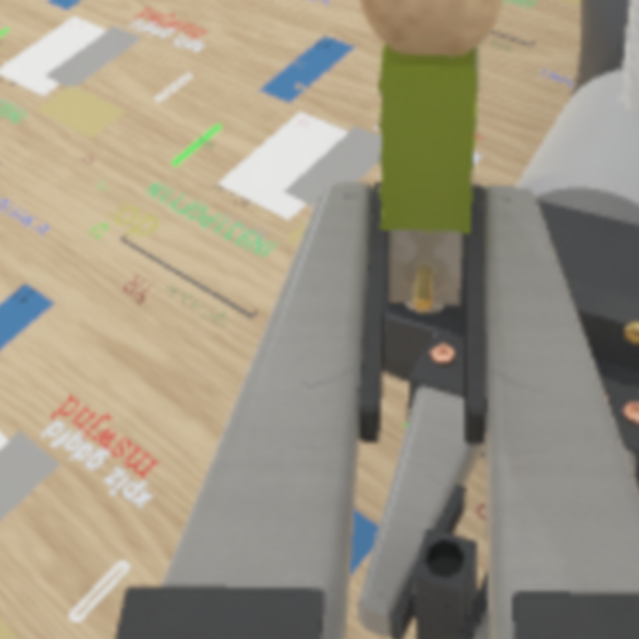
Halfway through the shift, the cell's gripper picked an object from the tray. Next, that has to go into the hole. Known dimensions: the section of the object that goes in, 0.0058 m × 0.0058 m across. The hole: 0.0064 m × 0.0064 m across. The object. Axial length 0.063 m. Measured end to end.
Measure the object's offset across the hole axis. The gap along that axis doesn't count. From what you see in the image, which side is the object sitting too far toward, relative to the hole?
The left

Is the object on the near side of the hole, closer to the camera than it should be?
No

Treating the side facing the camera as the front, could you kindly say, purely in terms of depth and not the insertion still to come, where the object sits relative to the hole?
Behind it

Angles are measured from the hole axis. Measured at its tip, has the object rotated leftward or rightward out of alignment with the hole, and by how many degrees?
Leftward, 2°

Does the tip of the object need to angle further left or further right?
Further right

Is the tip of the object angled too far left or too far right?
Too far left
